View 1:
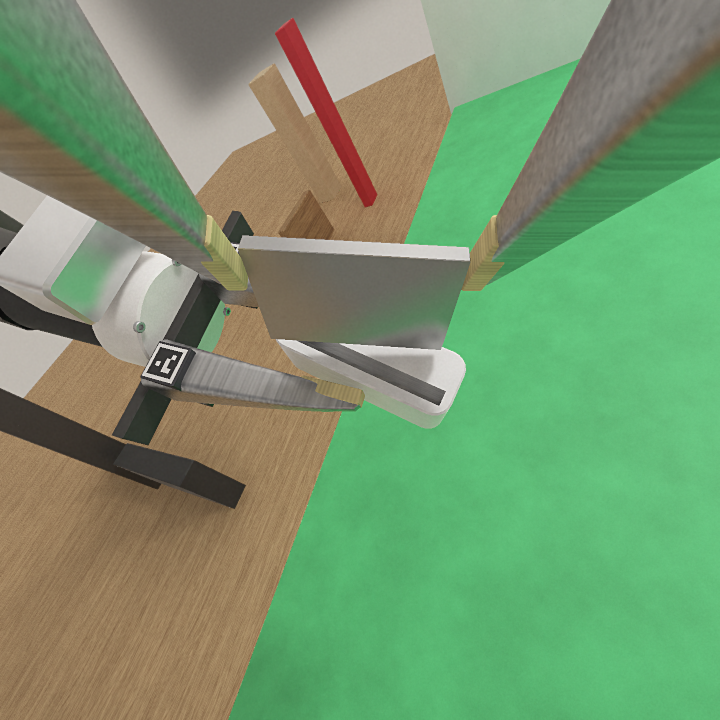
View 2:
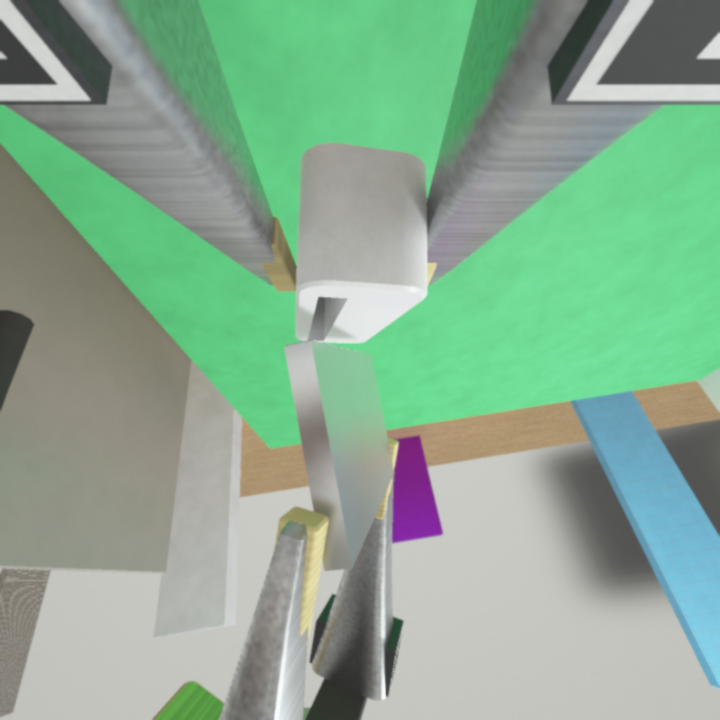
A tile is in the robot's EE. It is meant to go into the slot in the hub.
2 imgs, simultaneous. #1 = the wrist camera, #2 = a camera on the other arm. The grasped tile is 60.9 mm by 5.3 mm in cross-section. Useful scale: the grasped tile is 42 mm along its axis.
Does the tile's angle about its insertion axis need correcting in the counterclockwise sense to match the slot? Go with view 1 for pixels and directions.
No.
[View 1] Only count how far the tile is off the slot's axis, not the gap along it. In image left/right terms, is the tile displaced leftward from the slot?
Yes
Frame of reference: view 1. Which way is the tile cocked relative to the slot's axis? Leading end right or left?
Left
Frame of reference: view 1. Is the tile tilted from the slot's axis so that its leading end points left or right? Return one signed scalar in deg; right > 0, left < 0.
-7
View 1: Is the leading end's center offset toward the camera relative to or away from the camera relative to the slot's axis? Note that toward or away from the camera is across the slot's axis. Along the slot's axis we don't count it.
Away
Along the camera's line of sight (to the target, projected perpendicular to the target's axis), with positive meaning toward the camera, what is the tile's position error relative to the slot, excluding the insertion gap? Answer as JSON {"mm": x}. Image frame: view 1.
{"mm": -7.3}
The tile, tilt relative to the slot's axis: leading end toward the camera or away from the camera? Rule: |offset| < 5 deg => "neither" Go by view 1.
Toward
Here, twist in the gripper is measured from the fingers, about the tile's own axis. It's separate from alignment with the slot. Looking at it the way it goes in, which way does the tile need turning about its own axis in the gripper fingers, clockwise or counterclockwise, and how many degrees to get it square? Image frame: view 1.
4° counterclockwise
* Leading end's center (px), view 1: [355, 338]
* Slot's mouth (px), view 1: [365, 363]
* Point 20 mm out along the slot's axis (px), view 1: [360, 342]
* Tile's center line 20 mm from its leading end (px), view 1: [354, 301]
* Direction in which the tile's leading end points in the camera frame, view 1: [0.00, 0.53, 0.85]
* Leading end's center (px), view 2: [340, 351]
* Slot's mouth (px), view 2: [321, 325]
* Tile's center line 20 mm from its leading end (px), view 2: [354, 425]
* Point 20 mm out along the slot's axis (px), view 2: [319, 396]
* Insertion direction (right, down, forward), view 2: [0.02, -1.00, 0.09]
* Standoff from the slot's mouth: 7.8 mm
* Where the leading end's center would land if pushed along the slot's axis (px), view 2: [341, 322]
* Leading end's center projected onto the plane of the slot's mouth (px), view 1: [357, 346]
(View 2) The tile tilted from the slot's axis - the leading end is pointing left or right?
Left
